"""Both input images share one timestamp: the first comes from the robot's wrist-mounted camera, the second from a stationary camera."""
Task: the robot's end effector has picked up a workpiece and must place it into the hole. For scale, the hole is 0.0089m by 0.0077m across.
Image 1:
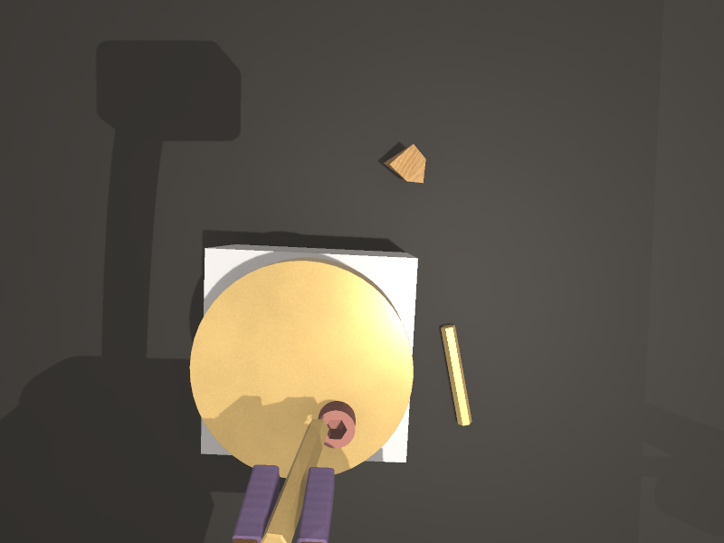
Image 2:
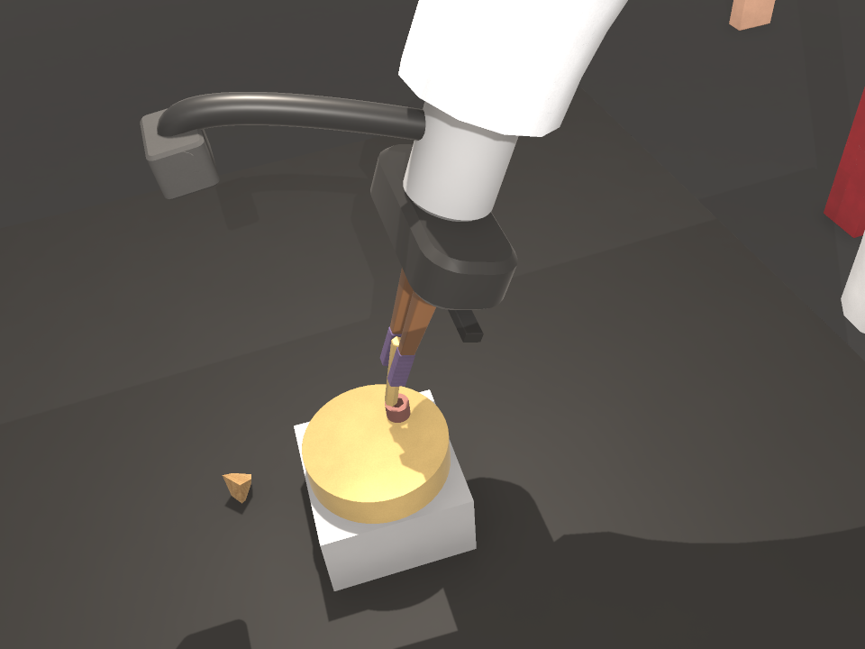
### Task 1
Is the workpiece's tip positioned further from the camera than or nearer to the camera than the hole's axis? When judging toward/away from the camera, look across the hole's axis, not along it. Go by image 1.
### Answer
nearer

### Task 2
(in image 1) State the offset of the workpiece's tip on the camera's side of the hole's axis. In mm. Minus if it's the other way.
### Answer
4

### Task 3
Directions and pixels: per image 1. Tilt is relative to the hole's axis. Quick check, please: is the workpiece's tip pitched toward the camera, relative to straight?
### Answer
Yes

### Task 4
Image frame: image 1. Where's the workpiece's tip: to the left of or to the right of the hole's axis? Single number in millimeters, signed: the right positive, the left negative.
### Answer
-7

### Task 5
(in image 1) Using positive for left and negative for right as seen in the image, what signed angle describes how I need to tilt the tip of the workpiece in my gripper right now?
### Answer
6°

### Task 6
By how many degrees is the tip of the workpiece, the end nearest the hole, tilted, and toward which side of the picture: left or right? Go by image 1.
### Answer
6° to the right
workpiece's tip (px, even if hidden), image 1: [318, 427]
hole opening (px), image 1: [335, 429]
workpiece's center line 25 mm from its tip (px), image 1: [302, 469]
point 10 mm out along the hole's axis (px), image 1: [334, 440]
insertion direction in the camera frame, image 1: [-0.01, -0.09, 1.00]
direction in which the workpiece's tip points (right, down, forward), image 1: [0.11, -0.23, 0.97]
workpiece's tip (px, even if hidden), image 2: [390, 401]
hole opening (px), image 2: [396, 402]
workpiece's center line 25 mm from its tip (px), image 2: [393, 376]
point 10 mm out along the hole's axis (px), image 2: [395, 391]
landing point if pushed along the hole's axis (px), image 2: [392, 411]
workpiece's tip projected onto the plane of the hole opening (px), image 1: [320, 417]

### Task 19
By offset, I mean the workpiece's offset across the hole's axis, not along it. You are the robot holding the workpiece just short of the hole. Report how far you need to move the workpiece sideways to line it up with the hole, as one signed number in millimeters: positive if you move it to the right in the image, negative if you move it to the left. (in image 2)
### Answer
+4 mm

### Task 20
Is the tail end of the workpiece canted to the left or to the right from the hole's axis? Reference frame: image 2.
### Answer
right
